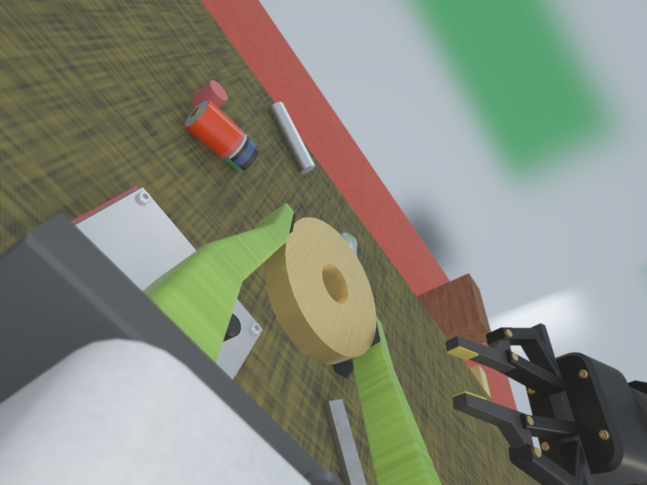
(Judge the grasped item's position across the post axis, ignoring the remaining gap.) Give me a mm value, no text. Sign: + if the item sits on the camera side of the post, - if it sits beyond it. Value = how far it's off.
-2.7
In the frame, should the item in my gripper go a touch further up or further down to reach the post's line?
up
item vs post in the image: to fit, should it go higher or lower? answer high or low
high
